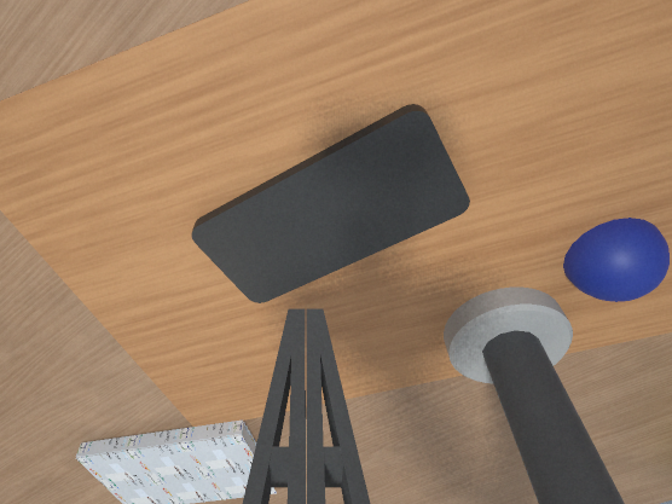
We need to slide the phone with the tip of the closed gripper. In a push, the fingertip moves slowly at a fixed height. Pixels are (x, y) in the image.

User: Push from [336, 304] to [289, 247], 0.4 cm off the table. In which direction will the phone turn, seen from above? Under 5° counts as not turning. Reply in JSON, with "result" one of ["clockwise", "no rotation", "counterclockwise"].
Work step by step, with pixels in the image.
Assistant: In the image, it goes mostly up.
The center of mass is at [326, 216].
The push's line passes left of the center of mass.
Pushing up, left of the center of mass, turns it clockwise.
Answer: {"result": "clockwise"}
